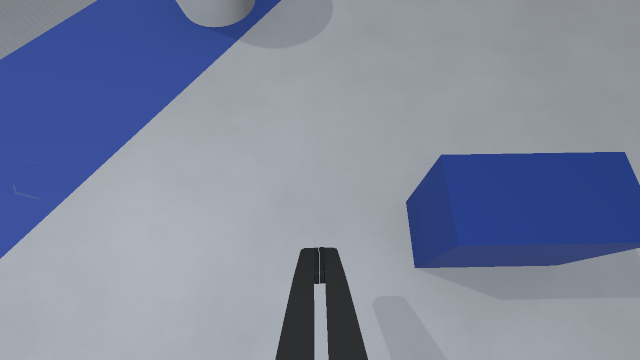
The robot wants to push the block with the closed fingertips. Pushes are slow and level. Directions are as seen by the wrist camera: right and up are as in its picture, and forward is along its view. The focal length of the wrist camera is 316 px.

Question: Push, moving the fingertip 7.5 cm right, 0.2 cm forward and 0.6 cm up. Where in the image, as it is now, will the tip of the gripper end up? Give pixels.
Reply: (503, 236)

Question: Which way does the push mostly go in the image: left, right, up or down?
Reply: right

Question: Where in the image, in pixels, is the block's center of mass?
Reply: (506, 217)

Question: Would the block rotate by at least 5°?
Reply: Yes.
